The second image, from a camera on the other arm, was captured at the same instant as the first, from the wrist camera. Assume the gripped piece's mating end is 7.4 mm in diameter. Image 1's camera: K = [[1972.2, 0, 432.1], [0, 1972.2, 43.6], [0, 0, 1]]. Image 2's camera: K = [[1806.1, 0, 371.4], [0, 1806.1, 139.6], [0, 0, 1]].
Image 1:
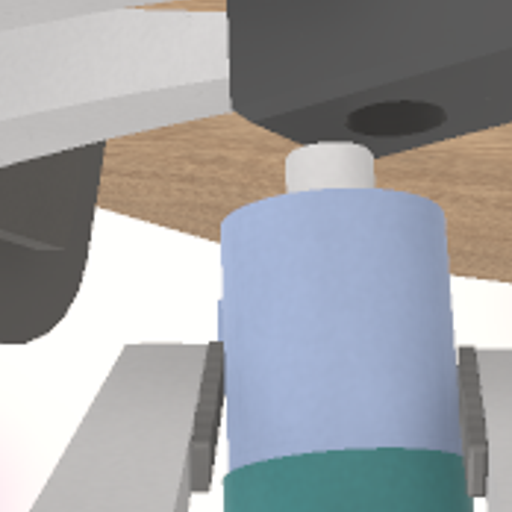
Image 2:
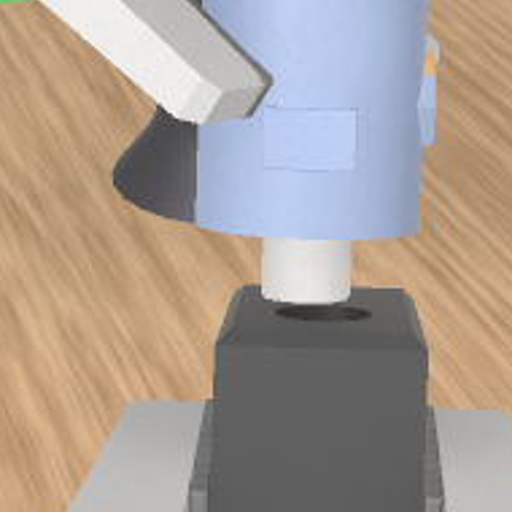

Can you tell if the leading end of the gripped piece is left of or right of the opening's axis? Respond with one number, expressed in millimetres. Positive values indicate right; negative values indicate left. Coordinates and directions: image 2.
-1.6
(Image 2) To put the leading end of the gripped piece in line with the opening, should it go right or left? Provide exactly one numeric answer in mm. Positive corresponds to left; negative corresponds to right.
-1.6
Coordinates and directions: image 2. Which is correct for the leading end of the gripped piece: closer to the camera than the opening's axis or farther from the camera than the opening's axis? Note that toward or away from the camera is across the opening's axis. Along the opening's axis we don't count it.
Closer
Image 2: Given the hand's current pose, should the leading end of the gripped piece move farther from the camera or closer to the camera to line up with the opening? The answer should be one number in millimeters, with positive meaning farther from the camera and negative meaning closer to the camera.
+5.8
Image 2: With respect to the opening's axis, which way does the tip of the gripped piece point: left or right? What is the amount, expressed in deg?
0°
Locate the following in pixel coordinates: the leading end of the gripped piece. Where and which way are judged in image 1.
(329, 156)
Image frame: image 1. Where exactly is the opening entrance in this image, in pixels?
(396, 119)
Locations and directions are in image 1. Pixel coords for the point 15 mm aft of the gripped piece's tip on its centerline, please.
(338, 331)
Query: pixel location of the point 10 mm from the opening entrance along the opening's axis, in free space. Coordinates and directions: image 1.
(404, 234)
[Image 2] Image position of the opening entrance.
(323, 313)
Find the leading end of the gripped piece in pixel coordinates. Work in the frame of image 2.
(305, 296)
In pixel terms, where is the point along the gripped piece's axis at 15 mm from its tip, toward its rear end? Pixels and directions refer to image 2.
(311, 116)
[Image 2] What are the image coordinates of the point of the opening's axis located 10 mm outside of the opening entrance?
(327, 197)
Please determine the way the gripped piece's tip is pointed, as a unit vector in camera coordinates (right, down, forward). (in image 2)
[-0.03, 1.00, 0.06]
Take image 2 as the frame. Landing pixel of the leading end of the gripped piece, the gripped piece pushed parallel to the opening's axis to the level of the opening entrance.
(304, 323)
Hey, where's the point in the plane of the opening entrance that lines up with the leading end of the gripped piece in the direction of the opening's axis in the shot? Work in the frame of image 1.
(327, 130)
